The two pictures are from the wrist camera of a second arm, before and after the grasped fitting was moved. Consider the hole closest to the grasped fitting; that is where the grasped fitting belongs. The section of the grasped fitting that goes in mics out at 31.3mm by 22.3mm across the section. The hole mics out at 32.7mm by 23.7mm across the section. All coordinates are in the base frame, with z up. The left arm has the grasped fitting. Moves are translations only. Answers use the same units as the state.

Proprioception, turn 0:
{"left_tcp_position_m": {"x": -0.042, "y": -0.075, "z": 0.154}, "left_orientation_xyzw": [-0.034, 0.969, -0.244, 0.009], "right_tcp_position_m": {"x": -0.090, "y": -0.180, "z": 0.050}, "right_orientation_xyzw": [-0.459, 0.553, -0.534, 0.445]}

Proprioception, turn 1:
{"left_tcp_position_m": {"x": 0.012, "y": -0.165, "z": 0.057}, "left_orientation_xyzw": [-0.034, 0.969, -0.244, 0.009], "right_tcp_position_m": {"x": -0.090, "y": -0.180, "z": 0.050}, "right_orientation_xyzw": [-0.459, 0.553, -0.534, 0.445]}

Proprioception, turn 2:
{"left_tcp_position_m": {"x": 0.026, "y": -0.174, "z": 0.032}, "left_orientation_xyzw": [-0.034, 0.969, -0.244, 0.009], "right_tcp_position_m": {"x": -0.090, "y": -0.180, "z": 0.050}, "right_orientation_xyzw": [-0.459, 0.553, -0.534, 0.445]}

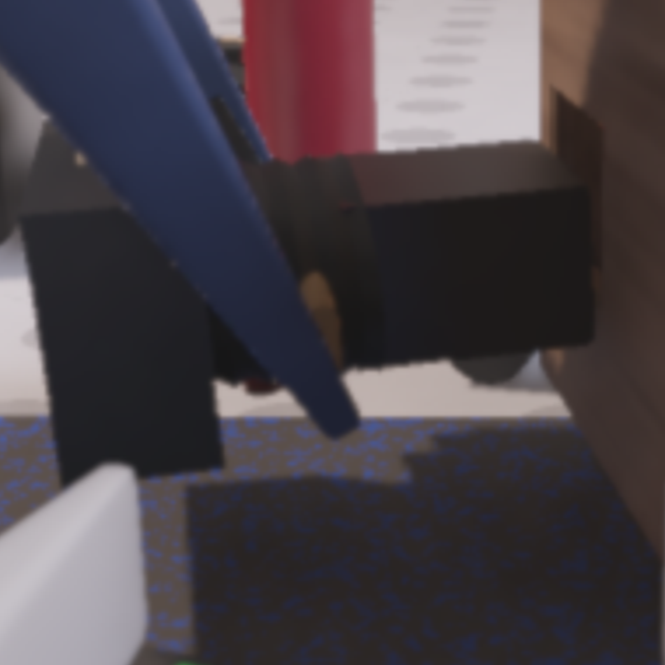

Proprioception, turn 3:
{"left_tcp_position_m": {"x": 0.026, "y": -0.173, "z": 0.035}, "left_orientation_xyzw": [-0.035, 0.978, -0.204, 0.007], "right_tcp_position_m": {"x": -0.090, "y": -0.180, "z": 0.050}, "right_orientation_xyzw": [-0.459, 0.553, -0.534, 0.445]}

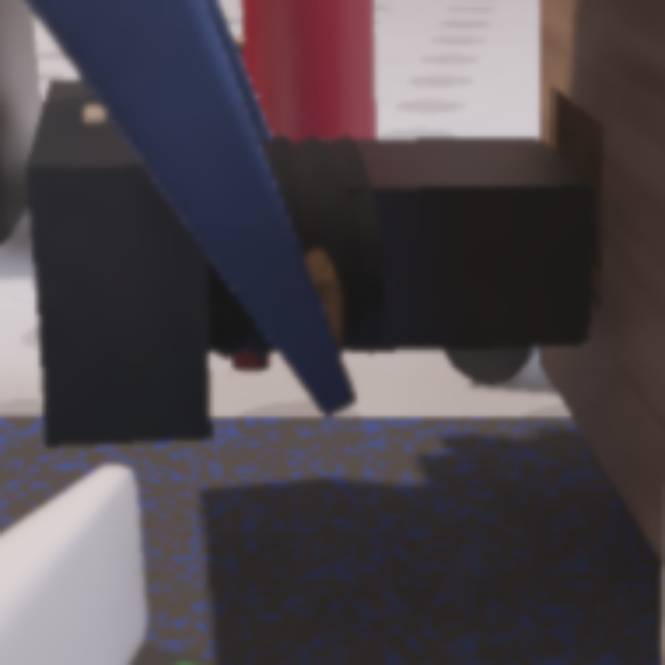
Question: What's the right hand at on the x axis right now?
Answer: -0.090

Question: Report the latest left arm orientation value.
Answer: [-0.035, 0.978, -0.204, 0.007]
